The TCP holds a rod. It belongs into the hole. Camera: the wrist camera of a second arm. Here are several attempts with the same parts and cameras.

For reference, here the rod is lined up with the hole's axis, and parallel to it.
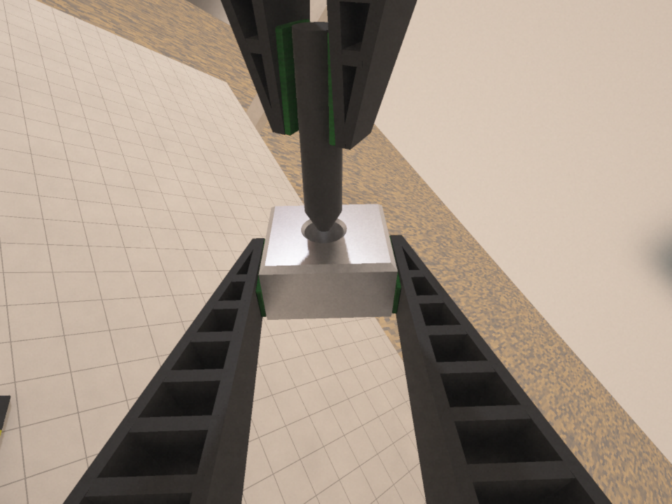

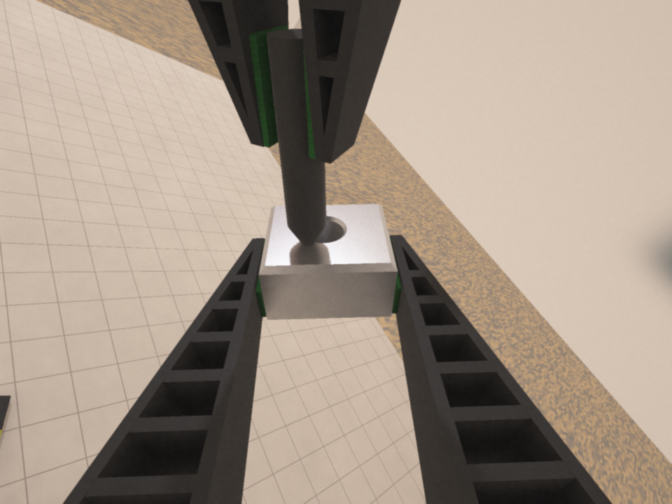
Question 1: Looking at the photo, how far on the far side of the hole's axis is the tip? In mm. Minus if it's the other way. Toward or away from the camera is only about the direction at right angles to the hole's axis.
-7.4
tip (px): [308, 241]

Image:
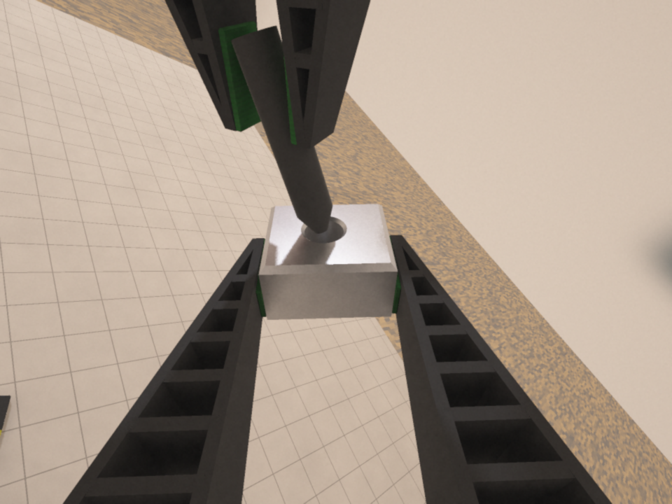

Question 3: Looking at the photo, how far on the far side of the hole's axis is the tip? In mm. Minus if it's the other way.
-1.9
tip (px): [321, 229]

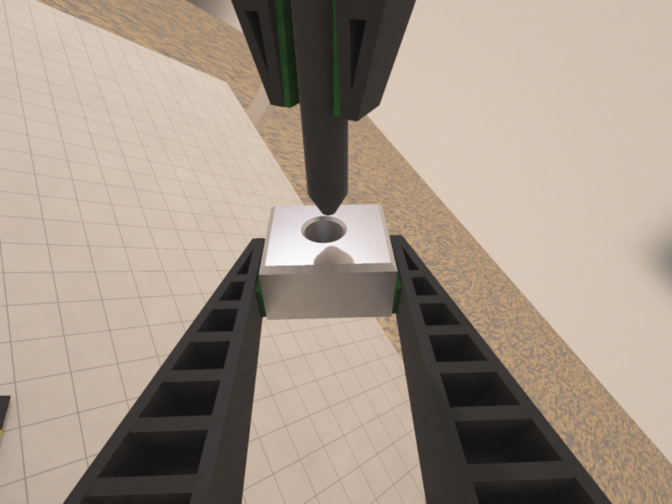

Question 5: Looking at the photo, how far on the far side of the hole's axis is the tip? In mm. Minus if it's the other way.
-4.7
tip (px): [328, 211]

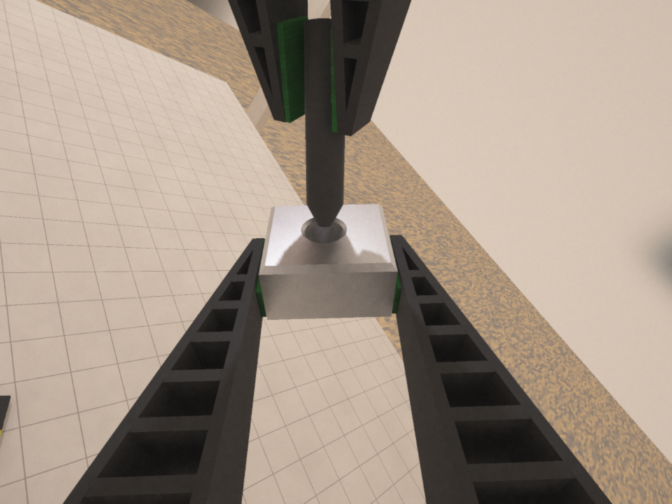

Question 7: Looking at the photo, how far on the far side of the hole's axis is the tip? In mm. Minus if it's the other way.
0.2
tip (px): [324, 225]

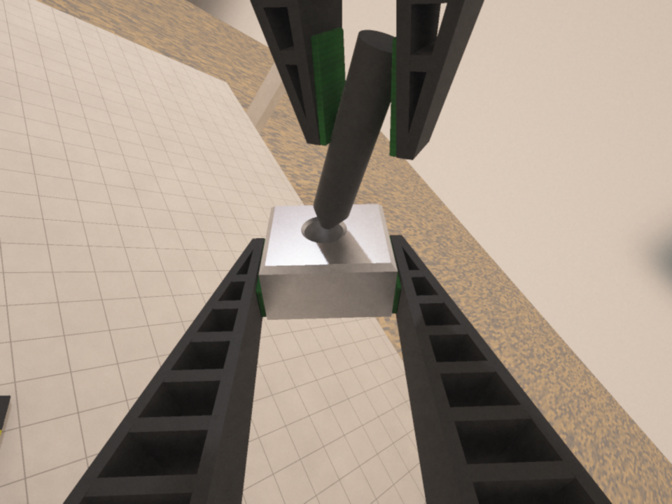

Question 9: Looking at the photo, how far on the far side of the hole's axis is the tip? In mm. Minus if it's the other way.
1.7
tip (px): [326, 224]

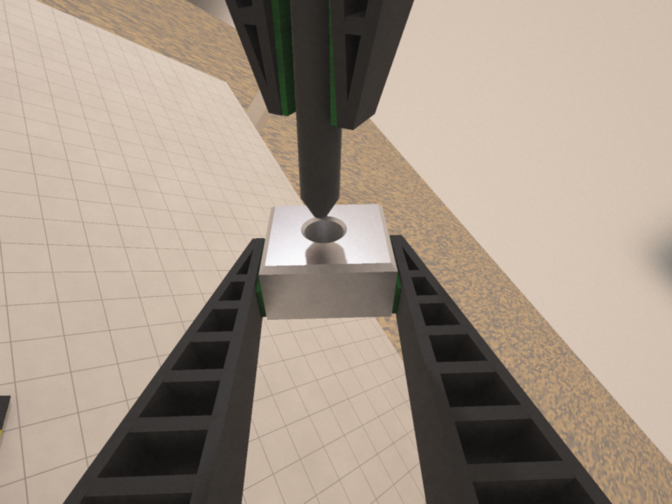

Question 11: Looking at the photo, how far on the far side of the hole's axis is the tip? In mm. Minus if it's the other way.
-1.8
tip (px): [320, 214]

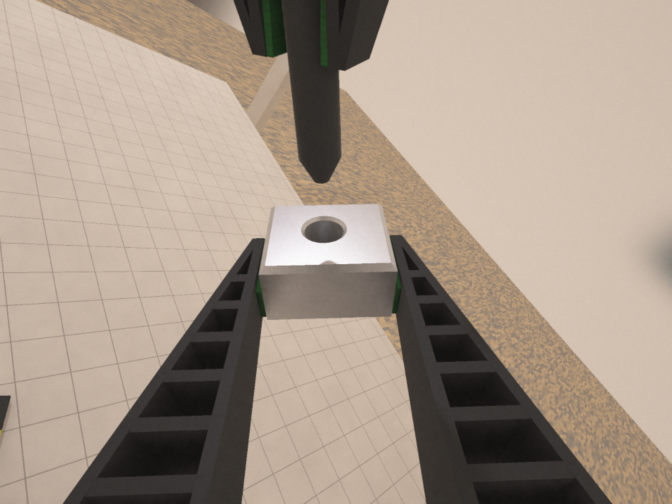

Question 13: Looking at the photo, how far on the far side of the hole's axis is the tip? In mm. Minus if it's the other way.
-3.7
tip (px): [321, 179]
